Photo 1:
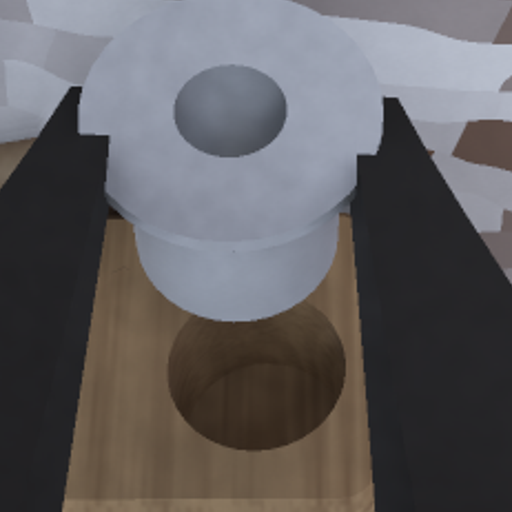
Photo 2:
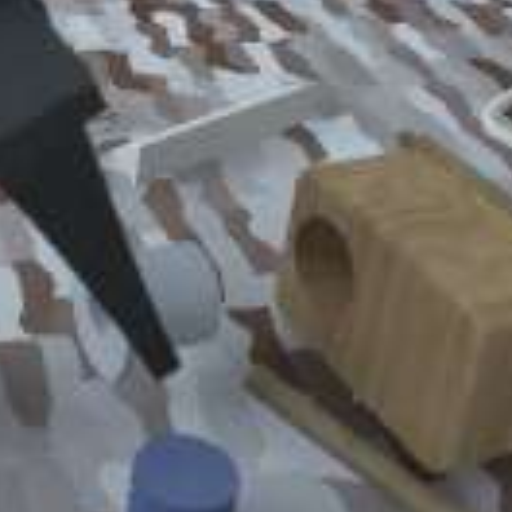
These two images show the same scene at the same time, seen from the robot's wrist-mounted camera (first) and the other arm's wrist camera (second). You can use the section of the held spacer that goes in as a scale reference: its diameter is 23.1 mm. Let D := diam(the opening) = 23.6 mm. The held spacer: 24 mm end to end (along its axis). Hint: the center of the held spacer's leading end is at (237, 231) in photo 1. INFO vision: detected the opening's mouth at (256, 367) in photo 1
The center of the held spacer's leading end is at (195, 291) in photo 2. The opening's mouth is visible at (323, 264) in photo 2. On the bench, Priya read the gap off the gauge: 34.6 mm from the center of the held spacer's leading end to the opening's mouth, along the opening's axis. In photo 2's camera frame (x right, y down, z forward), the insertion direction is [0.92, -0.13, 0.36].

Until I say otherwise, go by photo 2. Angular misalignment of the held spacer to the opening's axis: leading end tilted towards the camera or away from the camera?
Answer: towards
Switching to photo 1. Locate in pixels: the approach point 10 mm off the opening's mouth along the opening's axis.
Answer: (250, 332)
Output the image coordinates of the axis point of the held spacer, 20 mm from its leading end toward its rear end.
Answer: (231, 132)
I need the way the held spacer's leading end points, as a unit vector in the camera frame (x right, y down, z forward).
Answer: [0.03, 0.56, 0.82]
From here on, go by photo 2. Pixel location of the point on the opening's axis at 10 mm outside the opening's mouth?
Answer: (287, 272)
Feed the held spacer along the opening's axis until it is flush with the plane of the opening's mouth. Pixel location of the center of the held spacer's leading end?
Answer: (323, 264)
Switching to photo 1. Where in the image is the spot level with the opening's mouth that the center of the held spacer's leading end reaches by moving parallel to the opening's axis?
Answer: (257, 366)
